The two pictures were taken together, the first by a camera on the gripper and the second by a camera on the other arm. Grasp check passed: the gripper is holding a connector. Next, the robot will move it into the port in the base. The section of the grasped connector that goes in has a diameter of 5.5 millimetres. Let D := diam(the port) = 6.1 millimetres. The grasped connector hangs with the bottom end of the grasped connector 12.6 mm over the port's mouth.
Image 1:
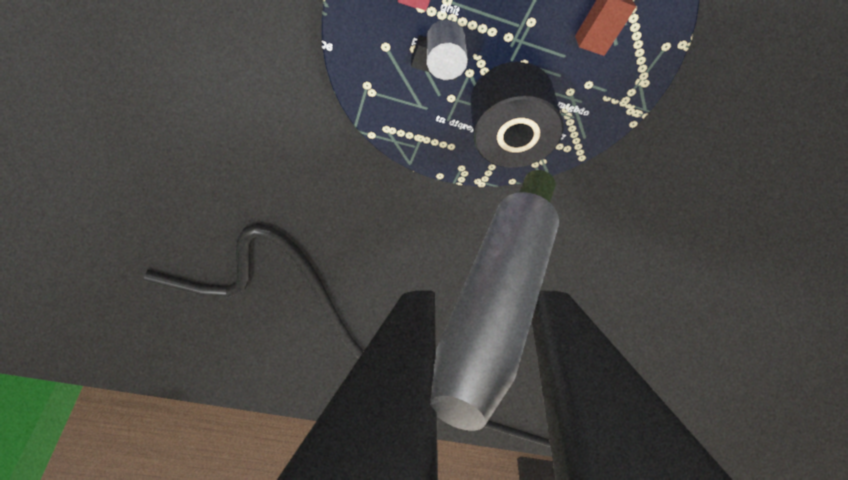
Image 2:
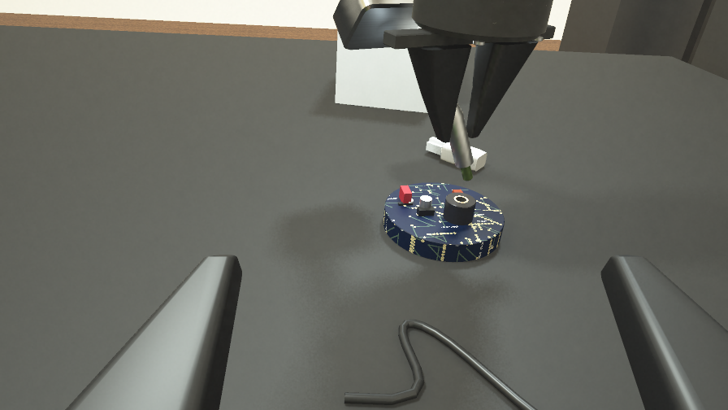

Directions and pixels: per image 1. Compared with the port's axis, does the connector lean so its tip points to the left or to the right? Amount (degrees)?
Right, 18°
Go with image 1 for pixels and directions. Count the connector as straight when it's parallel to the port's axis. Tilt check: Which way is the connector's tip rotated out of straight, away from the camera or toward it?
The tip is rotated 13° away from the camera.
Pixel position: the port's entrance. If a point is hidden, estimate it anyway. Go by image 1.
x=518, y=135
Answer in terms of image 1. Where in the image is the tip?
x=540, y=180
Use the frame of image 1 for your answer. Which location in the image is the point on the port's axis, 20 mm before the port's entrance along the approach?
x=532, y=210
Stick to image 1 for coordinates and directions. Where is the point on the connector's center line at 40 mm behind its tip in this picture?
x=476, y=360
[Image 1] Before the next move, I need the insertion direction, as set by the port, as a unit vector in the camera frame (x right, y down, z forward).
[0.00, -0.77, 0.64]
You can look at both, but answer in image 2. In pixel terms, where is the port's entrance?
x=461, y=199
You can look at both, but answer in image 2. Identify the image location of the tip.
x=468, y=179
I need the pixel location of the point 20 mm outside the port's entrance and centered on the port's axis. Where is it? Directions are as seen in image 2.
x=467, y=167
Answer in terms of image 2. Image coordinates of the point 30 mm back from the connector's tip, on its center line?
x=457, y=132
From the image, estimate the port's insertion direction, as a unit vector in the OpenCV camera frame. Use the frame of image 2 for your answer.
[-0.07, 0.86, 0.51]
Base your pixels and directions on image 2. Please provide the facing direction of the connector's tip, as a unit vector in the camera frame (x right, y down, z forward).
[0.30, 0.78, 0.55]
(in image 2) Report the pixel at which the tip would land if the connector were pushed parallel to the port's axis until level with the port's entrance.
x=464, y=198
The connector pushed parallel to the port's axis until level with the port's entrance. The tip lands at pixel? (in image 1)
x=531, y=135
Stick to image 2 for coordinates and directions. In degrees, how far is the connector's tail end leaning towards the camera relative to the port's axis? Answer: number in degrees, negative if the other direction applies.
10
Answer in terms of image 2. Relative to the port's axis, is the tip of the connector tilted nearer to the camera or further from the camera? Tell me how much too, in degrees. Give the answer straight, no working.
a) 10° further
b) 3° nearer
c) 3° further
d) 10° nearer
a
